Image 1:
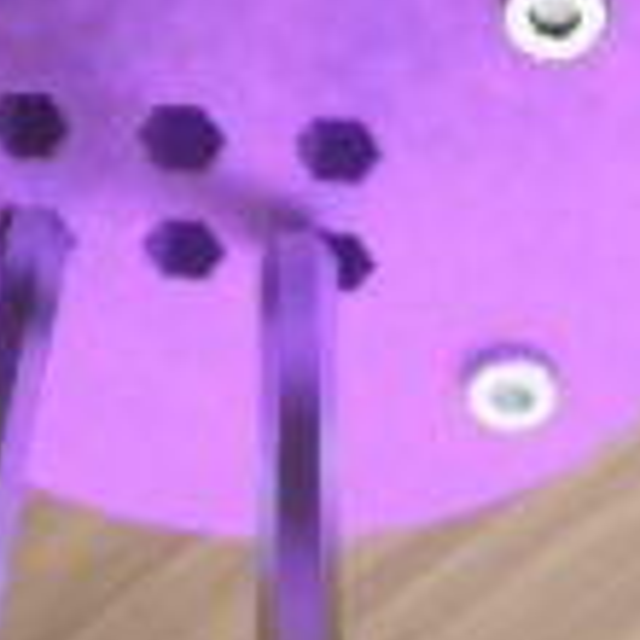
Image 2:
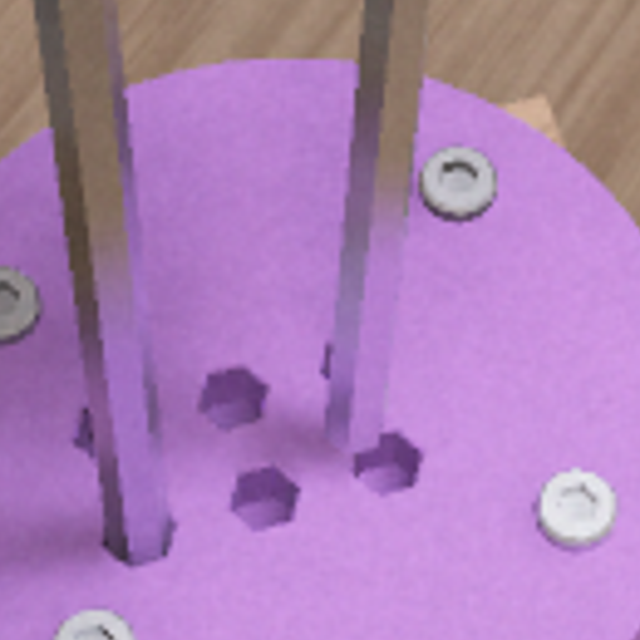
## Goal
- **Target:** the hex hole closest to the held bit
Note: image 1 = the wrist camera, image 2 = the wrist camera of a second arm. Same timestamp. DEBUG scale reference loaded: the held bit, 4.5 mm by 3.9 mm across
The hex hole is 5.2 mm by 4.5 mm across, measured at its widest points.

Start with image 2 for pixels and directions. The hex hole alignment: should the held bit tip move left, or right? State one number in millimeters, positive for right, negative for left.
2.4
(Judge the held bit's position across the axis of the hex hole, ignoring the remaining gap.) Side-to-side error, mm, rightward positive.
-2.4 mm
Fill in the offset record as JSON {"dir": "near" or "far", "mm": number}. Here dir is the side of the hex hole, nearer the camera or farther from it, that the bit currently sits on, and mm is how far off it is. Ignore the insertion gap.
{"dir": "far", "mm": 1.4}
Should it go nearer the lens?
Yes
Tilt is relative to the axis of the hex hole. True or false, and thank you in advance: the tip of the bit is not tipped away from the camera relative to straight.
True
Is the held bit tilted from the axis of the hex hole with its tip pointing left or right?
left
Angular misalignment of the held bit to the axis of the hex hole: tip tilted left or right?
left
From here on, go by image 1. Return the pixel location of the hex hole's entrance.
(332, 263)
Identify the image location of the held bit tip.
(298, 258)
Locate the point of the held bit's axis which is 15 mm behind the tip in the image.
(298, 422)
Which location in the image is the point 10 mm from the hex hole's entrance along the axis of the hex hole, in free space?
(317, 380)
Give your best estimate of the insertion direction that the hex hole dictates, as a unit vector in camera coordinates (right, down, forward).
[0.09, -0.83, 0.55]
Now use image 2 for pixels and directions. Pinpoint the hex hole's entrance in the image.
(387, 461)
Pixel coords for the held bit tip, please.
(353, 431)
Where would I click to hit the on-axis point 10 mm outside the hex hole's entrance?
(387, 397)
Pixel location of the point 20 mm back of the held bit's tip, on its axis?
(370, 265)
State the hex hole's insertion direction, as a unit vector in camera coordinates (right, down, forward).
[-0.06, 0.58, 0.81]
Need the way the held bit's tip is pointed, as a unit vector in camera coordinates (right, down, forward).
[-0.12, 0.67, 0.73]
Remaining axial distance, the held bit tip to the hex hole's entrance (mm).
2.1 mm
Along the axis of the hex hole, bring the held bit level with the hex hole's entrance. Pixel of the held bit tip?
(353, 444)
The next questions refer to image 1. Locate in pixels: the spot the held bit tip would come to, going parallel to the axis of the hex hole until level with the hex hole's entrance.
(301, 234)
